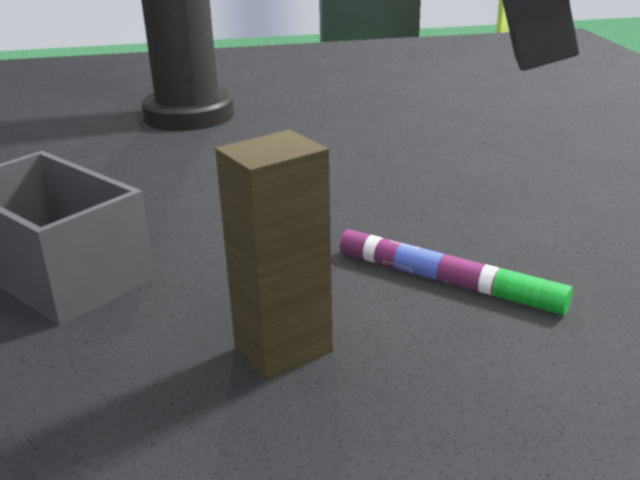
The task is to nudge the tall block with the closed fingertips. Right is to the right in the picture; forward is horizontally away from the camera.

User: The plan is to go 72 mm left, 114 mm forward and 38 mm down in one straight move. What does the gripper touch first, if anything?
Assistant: Nothing
